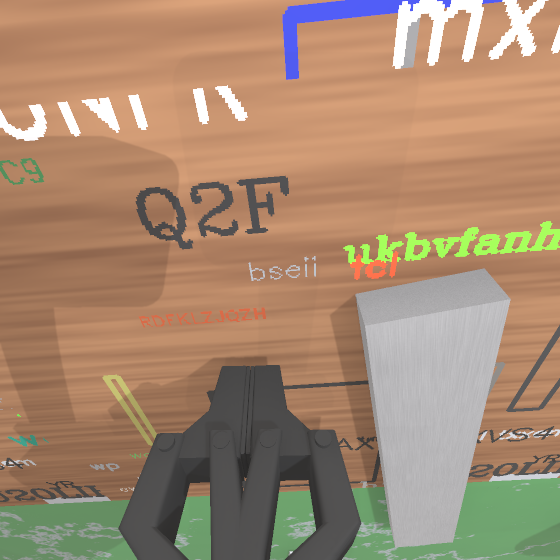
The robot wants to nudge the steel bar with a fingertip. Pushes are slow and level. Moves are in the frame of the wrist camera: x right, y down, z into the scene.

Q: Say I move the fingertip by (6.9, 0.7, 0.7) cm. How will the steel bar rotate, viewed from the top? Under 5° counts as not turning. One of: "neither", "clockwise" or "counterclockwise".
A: clockwise
